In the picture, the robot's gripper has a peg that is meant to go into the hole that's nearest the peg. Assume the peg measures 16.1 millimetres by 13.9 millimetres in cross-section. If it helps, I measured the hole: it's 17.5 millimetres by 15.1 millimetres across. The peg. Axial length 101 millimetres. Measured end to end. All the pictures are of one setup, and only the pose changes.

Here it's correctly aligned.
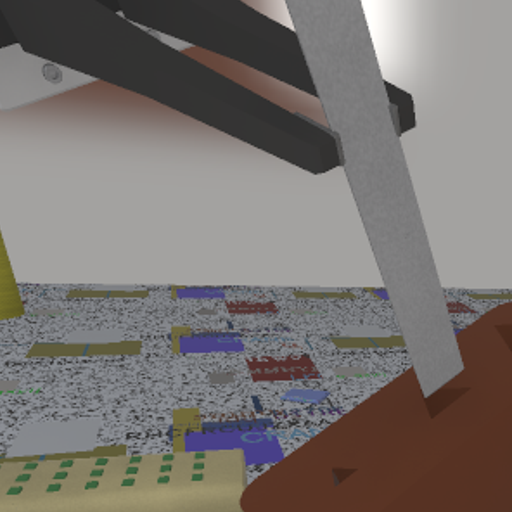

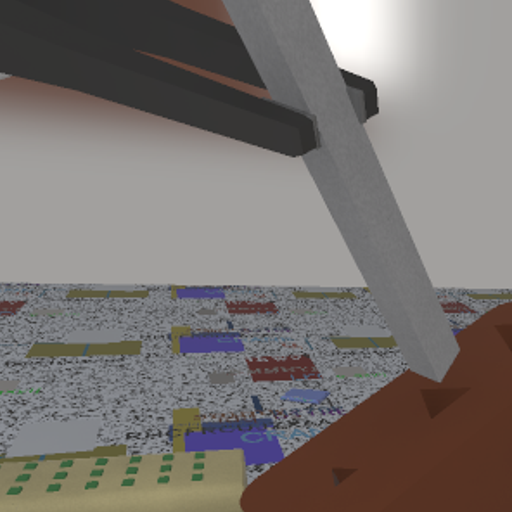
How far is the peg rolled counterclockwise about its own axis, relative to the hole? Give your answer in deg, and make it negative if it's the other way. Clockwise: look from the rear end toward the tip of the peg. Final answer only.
24

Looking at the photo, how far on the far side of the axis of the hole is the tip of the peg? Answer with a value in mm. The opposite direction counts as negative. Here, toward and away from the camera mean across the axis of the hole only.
0

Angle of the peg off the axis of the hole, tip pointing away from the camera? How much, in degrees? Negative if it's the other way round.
-3

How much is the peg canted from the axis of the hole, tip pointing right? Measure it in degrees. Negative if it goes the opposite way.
7

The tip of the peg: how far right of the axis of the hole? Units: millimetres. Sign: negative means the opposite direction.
2
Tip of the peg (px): (438, 370)
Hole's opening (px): (441, 398)
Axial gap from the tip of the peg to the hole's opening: 9 mm

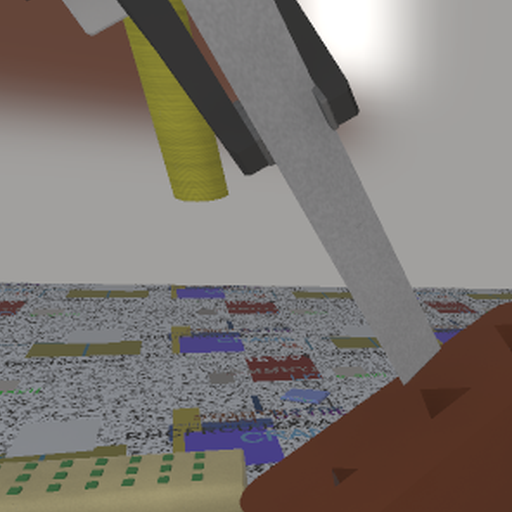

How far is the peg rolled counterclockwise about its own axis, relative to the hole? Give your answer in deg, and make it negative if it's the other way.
0

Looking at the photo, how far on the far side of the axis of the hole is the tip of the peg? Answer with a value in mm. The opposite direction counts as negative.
2

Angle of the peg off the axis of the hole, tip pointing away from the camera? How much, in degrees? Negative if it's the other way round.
6

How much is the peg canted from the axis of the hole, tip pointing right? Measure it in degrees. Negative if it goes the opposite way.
8

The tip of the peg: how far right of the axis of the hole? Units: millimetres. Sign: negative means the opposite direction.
-5
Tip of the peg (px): (413, 365)
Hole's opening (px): (441, 398)
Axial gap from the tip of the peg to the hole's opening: 12 mm

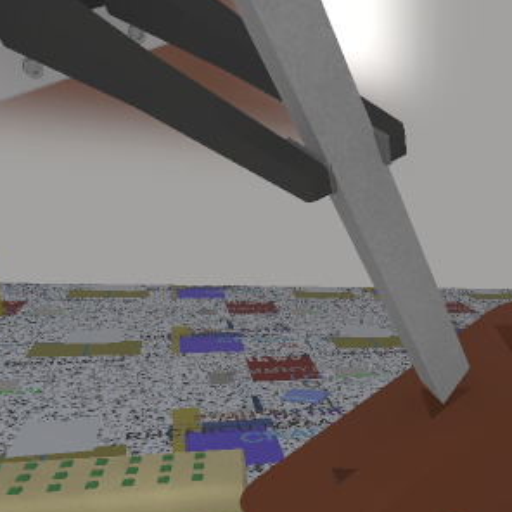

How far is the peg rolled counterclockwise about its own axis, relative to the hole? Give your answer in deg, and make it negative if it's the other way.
13

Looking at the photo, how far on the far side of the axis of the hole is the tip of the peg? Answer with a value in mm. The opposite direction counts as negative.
2

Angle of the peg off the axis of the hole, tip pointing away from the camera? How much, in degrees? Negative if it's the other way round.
4

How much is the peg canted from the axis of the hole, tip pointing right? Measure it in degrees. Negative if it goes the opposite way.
6

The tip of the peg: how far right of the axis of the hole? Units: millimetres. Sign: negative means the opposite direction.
2
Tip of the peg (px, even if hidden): (445, 386)
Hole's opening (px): (441, 398)
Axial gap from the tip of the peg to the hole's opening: 3 mm

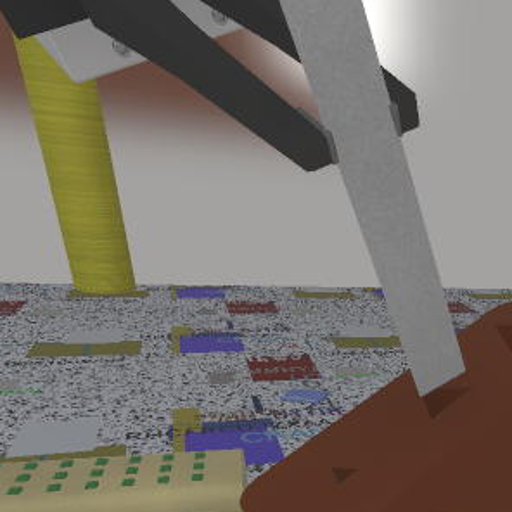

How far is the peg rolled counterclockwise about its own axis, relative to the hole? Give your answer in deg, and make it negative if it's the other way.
-11

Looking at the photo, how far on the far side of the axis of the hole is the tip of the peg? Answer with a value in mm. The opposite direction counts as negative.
0

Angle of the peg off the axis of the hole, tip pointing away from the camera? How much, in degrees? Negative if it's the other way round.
0

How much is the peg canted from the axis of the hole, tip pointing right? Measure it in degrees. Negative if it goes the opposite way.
0

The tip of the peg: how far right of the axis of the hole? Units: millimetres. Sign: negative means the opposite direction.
0
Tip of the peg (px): (435, 380)
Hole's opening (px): (441, 398)
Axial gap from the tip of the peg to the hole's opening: 7 mm
